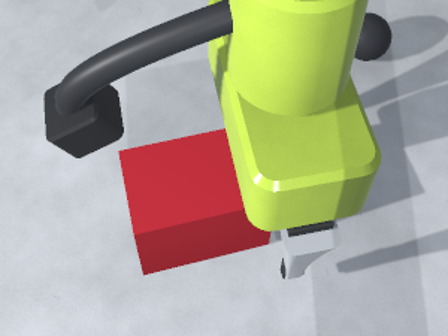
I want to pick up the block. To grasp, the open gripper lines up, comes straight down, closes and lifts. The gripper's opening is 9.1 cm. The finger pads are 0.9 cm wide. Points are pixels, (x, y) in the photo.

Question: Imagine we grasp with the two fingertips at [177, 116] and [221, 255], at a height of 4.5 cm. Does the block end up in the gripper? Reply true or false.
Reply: true
